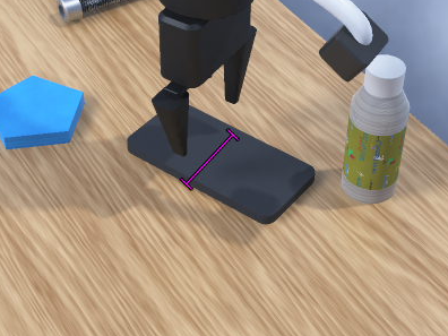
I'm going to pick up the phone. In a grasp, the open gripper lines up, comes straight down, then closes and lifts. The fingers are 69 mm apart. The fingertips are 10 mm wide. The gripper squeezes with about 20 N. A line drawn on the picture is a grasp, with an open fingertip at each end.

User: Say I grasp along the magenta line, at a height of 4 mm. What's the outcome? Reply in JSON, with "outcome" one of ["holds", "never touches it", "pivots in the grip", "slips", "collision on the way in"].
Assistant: {"outcome": "collision on the way in"}
